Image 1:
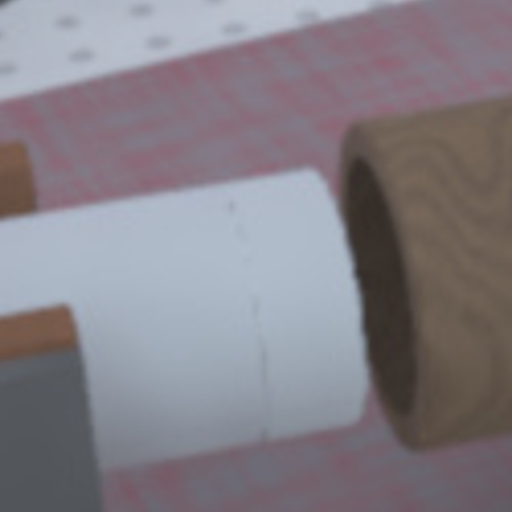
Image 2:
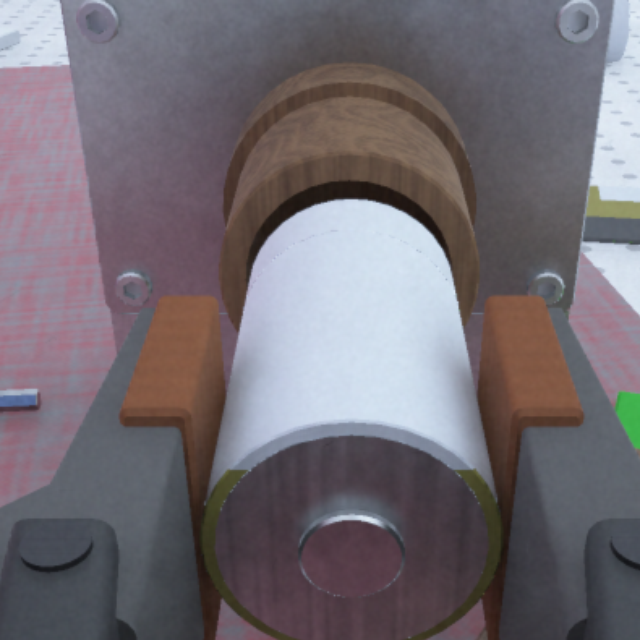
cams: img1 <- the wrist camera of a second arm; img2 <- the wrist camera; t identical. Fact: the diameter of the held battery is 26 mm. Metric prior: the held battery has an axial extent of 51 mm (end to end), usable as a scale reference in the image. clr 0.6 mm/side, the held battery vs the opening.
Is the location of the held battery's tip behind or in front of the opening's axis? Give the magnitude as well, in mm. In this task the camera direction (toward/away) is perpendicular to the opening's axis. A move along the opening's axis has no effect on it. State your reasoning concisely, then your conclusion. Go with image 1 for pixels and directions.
Image 1: tip at (334, 295), opening at (379, 286)
Image 2: tip at (351, 296), opening at (349, 280)
Let g be the gap along the axis, d the offset away from image 1's camera, and s the offset downward in image 1
s ≈ 0.1 mm
In image 1 it looks 4.7 mm out along the axis: 0.98 g + 0.2 d = 4.7
In image 2 it looks 0.3 mm across the axis (right is positive): -0.82 d + 0.57 s = 0.3
Solving: g = 4.9 mm, d = -0.3 mm
Final answer: In front, 0.3 mm
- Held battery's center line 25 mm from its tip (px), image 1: (91, 338)
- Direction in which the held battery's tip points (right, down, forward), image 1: [0.97, -0.14, 0.21]
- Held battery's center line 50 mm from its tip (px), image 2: (351, 549)
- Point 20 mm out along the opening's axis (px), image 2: (349, 355)
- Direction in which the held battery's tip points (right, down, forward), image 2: [0.00, -0.55, 0.84]
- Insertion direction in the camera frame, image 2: [0.00, -0.56, 0.83]
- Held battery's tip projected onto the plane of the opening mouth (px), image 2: (351, 280)
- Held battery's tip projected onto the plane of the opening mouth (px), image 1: (380, 287)
